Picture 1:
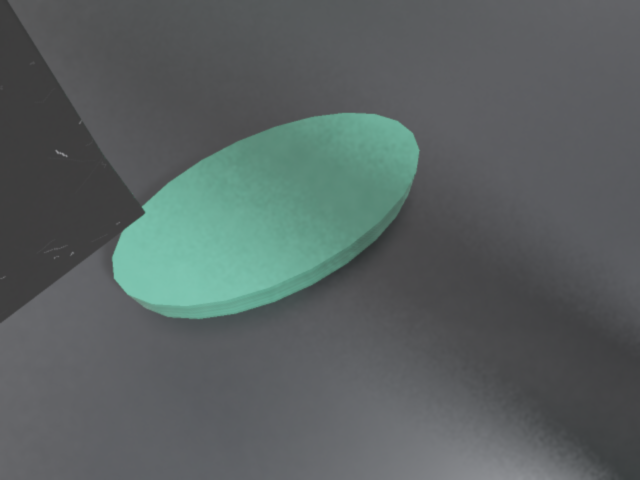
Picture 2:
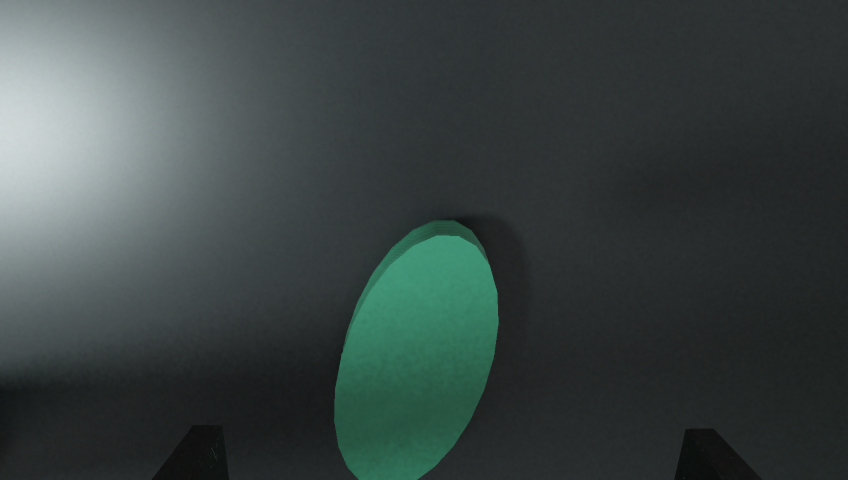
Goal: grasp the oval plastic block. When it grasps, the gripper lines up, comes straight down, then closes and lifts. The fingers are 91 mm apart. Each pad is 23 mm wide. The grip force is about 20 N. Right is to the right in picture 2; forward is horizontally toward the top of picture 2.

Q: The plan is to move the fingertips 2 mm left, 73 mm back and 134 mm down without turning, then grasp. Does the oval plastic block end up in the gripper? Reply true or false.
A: true
